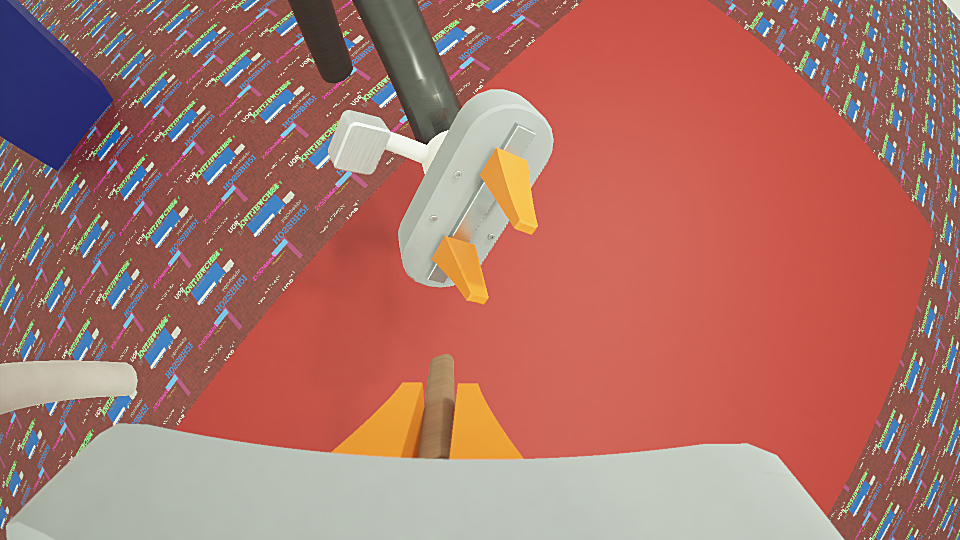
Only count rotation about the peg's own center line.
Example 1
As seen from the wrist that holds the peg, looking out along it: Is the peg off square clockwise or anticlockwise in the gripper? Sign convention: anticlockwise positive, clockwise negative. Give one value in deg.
+19

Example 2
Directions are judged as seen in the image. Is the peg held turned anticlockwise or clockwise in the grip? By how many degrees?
19° anticlockwise

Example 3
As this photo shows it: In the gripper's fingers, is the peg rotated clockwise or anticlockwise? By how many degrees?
19° anticlockwise

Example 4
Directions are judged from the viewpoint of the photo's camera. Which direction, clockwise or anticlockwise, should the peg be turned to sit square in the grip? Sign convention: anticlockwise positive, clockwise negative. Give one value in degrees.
-19

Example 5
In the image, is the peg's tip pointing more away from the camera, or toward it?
away
